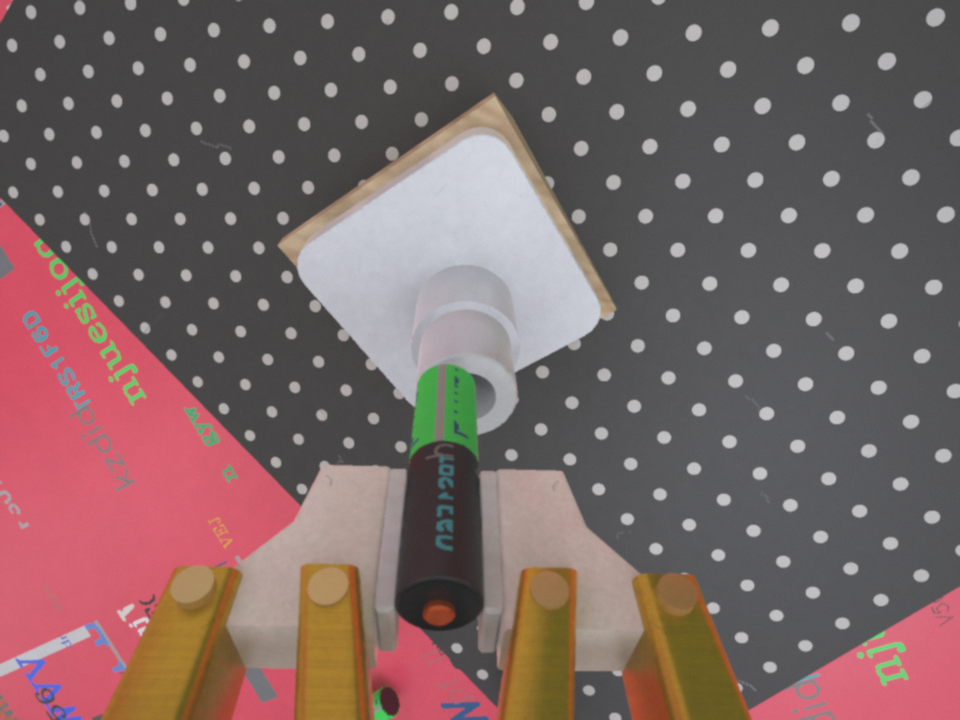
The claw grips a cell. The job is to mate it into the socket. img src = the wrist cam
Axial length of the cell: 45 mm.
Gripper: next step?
Shift the cell 3.8 mm right and 10.1 mm to the far side. Then push it straight in.
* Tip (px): [446, 387]
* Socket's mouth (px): [466, 397]
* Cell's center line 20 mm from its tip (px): [443, 464]
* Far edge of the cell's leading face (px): [446, 409]
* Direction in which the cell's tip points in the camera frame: [-0.02, -0.55, 0.84]
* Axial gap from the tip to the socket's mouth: 10.4 mm
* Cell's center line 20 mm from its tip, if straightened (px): [443, 464]
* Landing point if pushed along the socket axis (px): [447, 355]
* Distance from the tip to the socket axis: 10.8 mm
